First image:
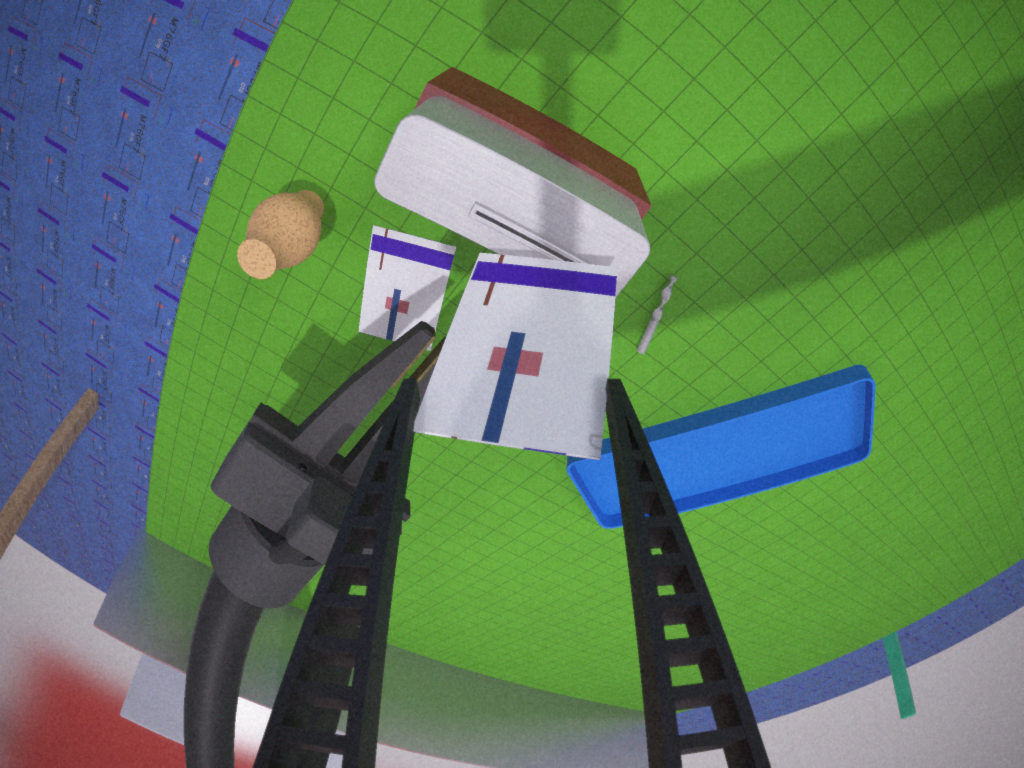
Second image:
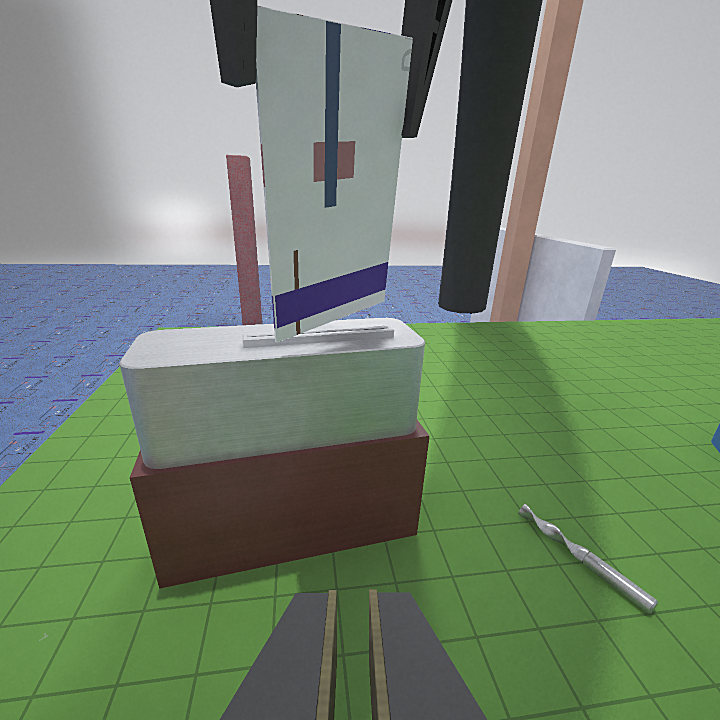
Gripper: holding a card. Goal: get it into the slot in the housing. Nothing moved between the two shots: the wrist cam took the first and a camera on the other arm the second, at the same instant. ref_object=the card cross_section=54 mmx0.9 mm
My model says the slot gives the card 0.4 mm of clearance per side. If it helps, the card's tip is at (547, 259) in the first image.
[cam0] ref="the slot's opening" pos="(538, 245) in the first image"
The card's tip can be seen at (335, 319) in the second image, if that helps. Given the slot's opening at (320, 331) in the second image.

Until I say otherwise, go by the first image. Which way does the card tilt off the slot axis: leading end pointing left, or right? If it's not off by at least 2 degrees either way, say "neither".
Right

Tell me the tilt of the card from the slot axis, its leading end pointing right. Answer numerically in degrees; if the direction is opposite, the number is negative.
6

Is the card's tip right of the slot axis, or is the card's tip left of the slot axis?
Right

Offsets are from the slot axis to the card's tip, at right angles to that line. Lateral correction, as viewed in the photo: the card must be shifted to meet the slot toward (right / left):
Left

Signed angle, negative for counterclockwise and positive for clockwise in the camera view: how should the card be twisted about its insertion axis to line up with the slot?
28°

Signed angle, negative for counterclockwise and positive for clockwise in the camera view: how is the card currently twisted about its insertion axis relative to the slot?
-28°

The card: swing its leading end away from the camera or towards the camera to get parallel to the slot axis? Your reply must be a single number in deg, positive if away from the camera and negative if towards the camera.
9

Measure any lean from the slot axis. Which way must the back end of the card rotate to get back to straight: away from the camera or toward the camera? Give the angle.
Toward the camera, 9°

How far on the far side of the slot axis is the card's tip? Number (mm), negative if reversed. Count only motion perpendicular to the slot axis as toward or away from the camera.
3.7

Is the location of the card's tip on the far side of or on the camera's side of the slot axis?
Far side
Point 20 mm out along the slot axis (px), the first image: (536, 269)
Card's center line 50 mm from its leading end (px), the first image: (525, 352)
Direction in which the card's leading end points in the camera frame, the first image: [0.19, -0.76, 0.63]
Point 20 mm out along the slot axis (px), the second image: (320, 280)
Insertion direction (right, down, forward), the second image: [-0.03, 0.91, 0.41]
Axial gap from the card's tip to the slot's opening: 4.9 mm
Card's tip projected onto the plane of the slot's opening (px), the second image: (335, 332)
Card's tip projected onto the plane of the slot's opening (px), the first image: (548, 254)
